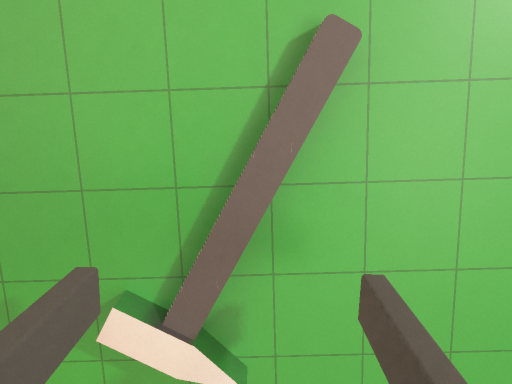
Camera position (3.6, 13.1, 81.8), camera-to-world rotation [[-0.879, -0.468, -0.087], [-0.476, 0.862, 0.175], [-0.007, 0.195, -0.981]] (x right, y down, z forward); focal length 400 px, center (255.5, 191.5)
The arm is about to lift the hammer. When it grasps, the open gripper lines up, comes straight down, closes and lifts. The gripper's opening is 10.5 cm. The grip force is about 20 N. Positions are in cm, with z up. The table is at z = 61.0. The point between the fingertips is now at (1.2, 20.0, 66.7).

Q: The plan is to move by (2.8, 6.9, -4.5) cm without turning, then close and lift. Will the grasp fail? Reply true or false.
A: false

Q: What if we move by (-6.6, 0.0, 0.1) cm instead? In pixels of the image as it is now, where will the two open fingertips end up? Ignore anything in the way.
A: (243, 361) and (495, 368)
